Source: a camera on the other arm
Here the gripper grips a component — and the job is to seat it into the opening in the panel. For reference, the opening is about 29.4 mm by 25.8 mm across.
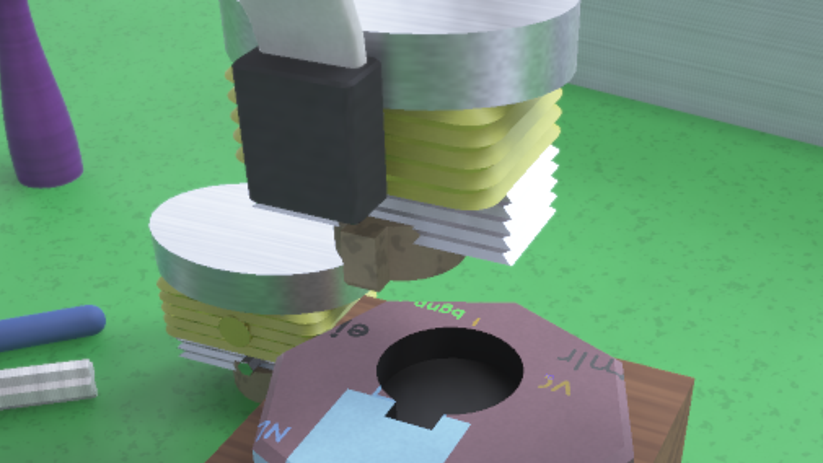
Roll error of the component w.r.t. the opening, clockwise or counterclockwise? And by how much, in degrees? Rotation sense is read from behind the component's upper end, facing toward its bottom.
0°
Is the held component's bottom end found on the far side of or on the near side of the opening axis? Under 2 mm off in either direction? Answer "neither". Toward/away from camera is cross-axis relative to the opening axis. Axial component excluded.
far side
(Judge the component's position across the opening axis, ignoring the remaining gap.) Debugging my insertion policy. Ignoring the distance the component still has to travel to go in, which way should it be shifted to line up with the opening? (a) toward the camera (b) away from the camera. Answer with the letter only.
a
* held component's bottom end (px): x=404, y=246
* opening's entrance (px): x=449, y=368
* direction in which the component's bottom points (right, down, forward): [0.02, 0.77, 0.64]
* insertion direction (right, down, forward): [0.02, 0.77, 0.64]
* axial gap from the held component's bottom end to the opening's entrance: 21.1 mm
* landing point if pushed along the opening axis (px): x=407, y=349
